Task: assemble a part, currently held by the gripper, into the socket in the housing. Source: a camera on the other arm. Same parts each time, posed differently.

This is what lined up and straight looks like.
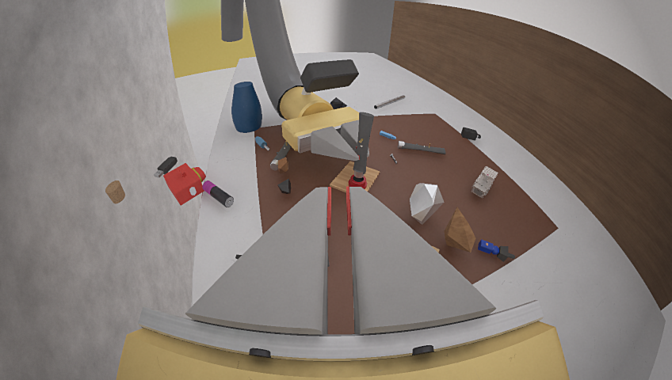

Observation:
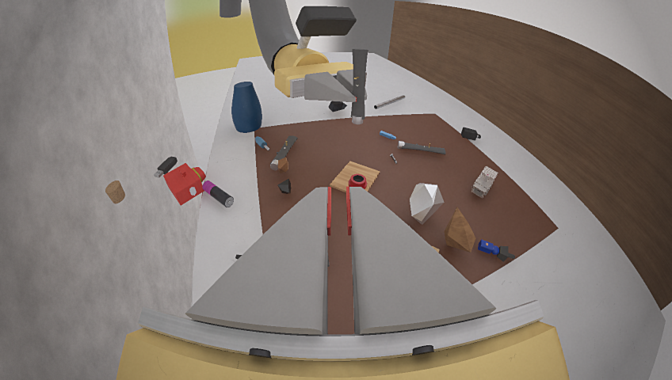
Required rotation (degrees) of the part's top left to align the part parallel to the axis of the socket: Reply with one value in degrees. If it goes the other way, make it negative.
-4

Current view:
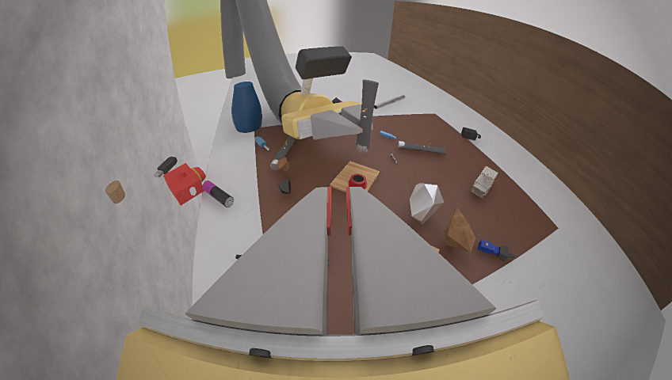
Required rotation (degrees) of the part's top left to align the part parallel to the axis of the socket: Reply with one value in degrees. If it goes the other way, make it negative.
0

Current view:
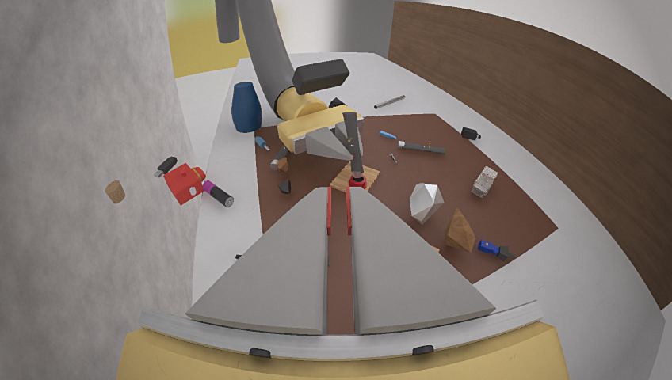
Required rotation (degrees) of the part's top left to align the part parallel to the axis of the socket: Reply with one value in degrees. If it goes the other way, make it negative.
-12

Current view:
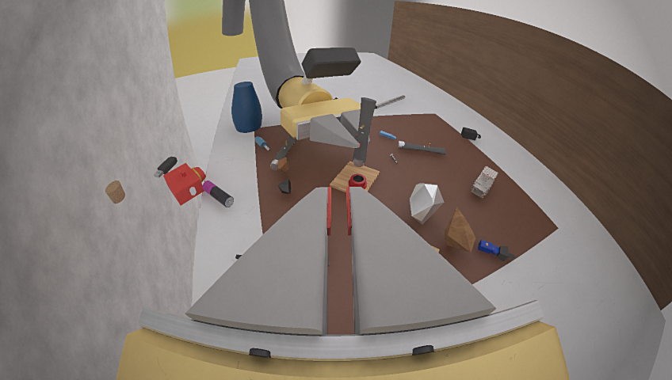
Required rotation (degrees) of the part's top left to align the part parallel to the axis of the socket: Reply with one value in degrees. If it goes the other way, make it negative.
2

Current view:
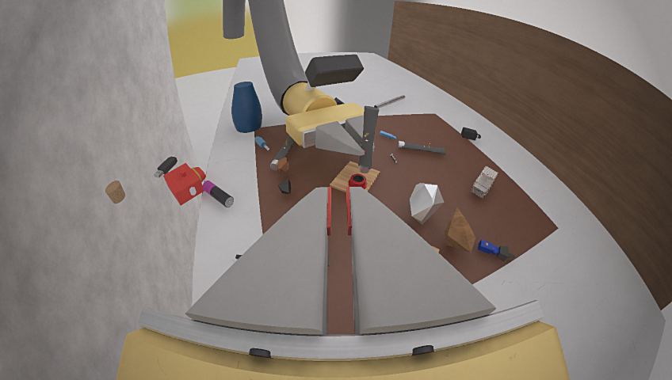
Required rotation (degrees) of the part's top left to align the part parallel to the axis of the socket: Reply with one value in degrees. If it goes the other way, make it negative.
-1

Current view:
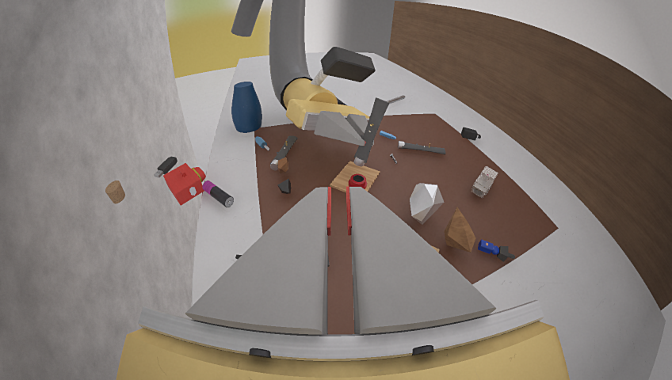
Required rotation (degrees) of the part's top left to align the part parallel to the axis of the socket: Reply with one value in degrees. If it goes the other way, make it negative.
12

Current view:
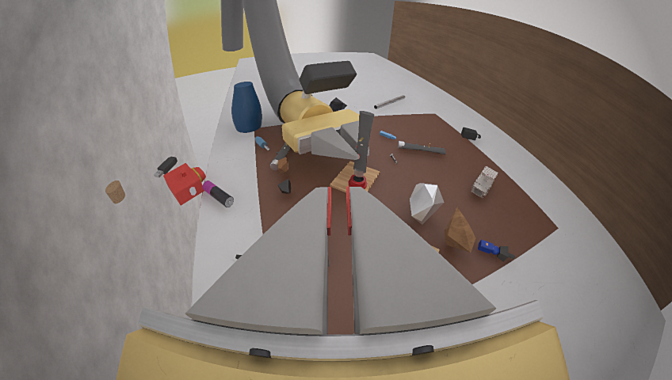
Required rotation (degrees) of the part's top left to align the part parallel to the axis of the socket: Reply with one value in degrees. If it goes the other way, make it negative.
0
